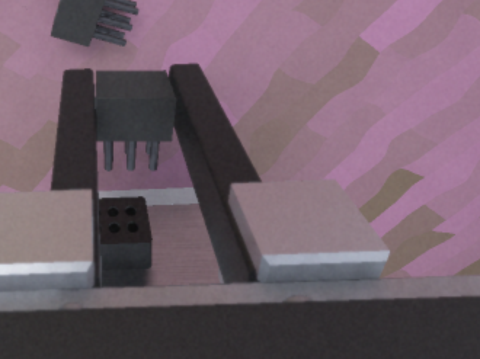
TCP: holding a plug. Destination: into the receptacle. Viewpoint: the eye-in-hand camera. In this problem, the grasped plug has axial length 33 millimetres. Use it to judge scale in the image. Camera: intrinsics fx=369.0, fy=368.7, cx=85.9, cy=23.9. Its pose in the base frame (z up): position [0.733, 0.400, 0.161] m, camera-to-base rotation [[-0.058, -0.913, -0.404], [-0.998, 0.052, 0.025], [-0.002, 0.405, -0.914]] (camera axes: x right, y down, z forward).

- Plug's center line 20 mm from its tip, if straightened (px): (128, 115)
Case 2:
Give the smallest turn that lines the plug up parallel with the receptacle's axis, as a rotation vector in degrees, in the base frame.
[0, 0, 3]
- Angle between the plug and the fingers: 91°
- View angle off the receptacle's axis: 38°
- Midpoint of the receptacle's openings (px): (113, 219)
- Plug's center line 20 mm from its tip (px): (131, 115)
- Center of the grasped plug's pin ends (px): (129, 159)
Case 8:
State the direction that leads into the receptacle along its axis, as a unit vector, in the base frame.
[-1.00, 0.00, 0.00]
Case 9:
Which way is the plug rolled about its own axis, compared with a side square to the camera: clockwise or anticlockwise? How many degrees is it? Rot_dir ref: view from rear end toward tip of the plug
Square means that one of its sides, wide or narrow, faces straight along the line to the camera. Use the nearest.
8° anticlockwise
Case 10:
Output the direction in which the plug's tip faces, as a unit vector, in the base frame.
[-1.00, 0.05, 0.00]
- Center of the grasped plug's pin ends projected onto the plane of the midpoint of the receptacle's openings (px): (130, 239)
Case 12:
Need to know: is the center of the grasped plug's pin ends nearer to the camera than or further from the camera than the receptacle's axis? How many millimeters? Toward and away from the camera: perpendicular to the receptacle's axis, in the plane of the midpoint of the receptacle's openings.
9.6 mm nearer
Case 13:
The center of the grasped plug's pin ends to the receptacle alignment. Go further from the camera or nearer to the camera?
Further
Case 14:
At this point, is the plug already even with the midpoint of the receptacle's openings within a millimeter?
No
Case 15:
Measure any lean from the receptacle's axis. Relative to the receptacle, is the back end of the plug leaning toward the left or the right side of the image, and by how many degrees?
Toward the right side, 3 degrees
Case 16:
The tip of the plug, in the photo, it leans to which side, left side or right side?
left
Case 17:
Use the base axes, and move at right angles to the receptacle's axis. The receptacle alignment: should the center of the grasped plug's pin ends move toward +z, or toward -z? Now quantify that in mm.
10.0 mm -z
